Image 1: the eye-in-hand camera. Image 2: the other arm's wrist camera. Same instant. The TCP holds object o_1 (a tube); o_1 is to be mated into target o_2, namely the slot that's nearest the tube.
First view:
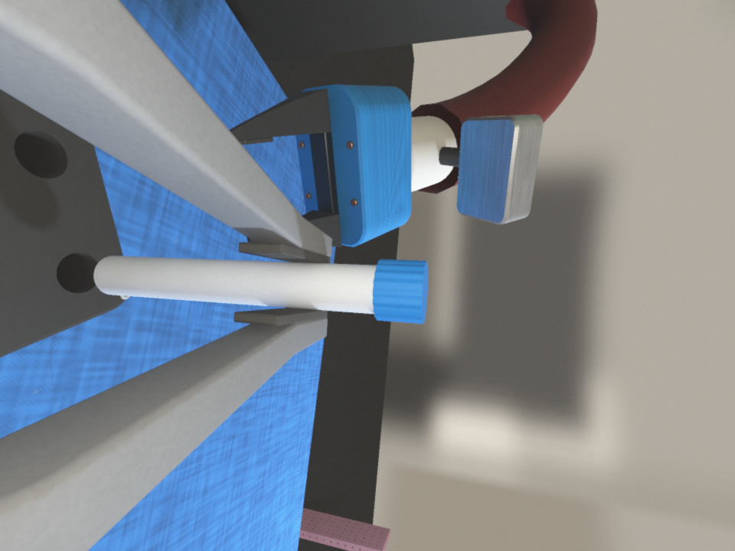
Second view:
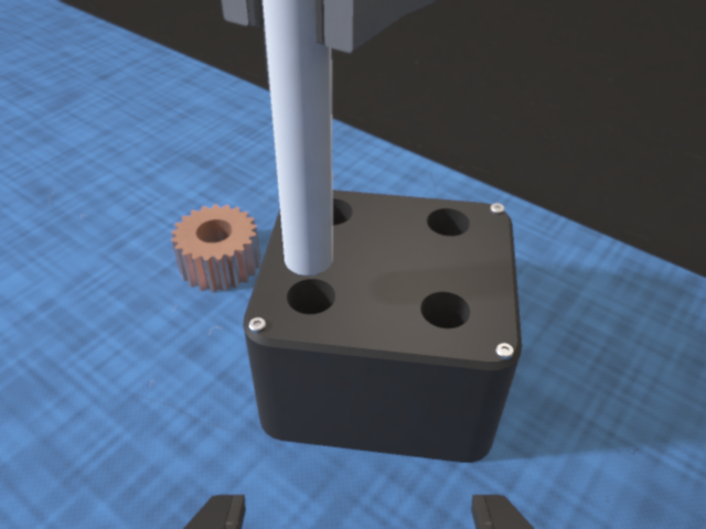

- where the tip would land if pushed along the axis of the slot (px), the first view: x=79, y=273
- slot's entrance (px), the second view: x=311, y=296

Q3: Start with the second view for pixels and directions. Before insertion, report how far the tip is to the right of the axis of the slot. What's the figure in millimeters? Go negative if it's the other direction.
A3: 0.0
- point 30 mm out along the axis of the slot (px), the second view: x=307, y=220
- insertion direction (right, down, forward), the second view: [-0.01, 0.71, 0.70]
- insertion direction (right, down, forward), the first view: [-0.97, -0.05, 0.25]
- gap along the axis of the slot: 15.1 mm

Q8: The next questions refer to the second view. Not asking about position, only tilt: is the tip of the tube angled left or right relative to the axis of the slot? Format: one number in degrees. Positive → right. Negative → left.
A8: 0
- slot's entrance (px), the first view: x=79, y=272
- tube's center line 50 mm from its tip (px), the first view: x=234, y=281
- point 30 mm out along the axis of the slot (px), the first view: x=145, y=277
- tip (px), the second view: x=309, y=260
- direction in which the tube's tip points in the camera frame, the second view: [-0.01, 0.71, 0.70]
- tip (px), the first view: x=111, y=275
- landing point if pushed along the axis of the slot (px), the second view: x=311, y=296
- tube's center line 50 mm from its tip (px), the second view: x=301, y=106
